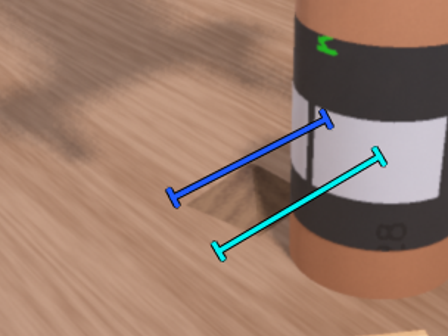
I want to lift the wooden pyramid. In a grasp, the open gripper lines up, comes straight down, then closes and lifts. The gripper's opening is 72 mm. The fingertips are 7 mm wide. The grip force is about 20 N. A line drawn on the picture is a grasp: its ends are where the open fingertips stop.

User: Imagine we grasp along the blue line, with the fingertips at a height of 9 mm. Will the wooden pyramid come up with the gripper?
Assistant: No.
